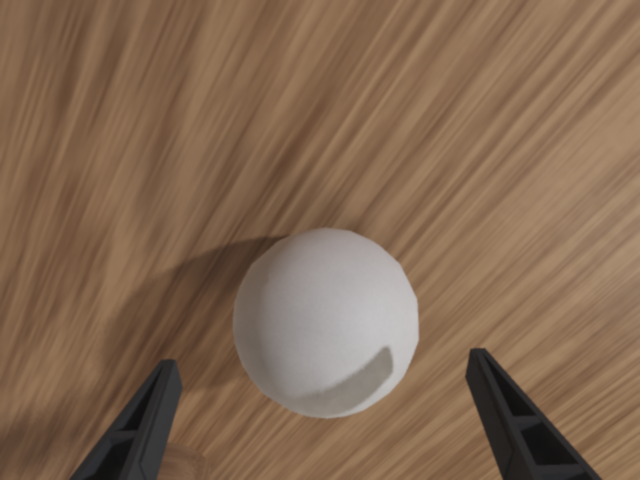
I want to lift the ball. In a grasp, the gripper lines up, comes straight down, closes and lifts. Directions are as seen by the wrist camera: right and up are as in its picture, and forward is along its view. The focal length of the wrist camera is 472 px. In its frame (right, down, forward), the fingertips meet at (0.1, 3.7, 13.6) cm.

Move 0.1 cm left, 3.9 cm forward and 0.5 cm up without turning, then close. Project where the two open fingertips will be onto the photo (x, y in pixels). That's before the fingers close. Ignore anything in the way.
(206, 329) and (430, 321)

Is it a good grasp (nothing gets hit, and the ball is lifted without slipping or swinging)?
Yes.

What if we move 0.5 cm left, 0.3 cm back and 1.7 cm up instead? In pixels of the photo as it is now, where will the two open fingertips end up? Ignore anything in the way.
(159, 314) and (453, 304)

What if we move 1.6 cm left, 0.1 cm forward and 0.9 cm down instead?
(126, 404) and (412, 394)

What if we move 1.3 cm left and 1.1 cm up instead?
(135, 335) and (422, 324)

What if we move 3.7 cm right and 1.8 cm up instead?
(308, 311) and (595, 300)
